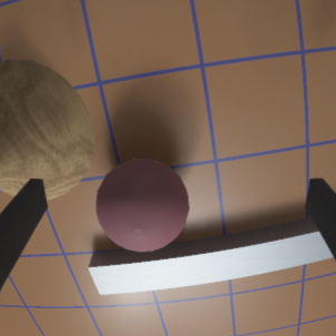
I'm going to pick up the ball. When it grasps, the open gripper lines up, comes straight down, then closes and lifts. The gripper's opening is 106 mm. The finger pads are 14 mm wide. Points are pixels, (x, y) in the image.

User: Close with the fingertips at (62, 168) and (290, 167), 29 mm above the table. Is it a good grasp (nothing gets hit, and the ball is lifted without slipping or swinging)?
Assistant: No
